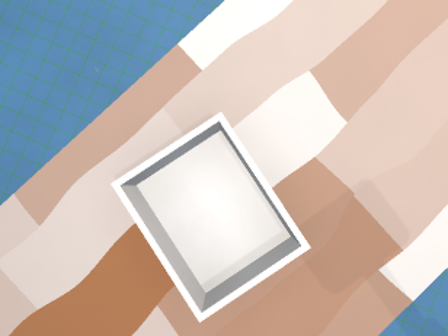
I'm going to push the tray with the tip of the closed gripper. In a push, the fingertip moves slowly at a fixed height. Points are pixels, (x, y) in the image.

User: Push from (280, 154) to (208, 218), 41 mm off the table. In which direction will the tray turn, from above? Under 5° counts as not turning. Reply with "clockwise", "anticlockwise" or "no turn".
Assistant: no turn
